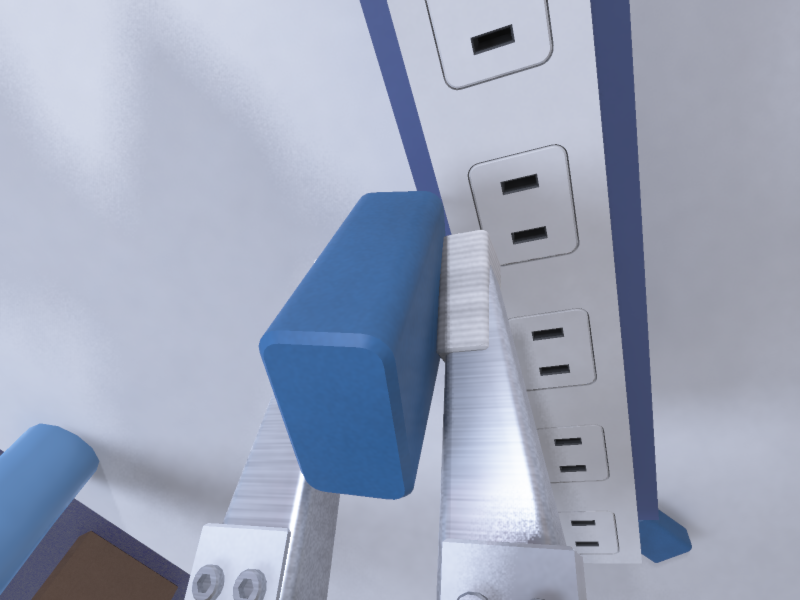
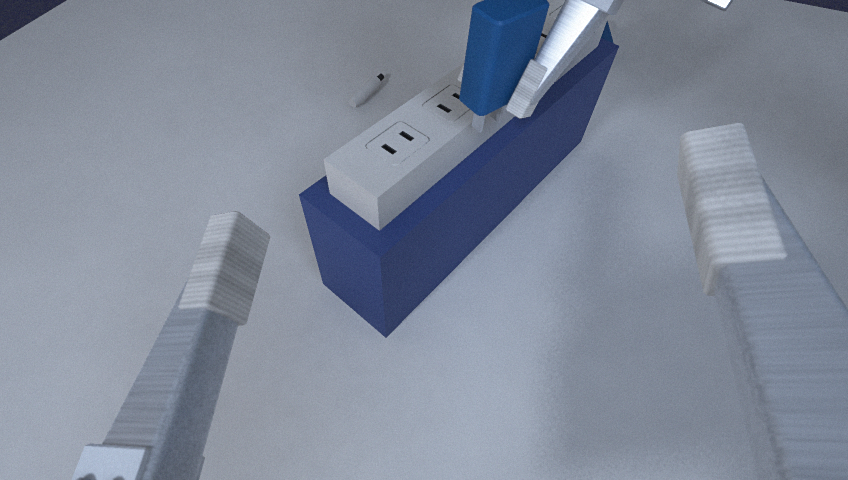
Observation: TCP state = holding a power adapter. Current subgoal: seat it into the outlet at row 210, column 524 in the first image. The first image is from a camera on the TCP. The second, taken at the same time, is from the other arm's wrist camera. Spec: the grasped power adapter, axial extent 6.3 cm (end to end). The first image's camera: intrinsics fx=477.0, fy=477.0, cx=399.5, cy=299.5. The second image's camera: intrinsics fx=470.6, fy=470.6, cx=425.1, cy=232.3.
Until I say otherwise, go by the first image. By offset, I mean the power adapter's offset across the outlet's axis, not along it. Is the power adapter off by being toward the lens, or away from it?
Away from the lens, 6.0 mm.

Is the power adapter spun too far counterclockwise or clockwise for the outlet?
Clockwise

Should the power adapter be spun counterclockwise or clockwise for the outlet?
Counterclockwise

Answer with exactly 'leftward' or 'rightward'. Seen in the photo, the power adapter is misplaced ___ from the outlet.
leftward

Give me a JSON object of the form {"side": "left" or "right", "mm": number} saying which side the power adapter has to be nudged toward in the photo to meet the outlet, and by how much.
{"side": "right", "mm": 23.6}

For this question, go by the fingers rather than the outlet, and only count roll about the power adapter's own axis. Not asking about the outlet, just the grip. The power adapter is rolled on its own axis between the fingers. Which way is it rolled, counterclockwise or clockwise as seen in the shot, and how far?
Clockwise, 11.4°

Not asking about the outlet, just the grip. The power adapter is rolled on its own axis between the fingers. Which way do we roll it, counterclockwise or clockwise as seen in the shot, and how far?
Counterclockwise, 11.4°

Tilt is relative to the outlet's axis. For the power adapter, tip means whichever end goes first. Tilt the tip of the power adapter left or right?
Left

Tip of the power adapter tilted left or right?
Right

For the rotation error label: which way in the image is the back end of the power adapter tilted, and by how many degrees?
Left, 1.6°
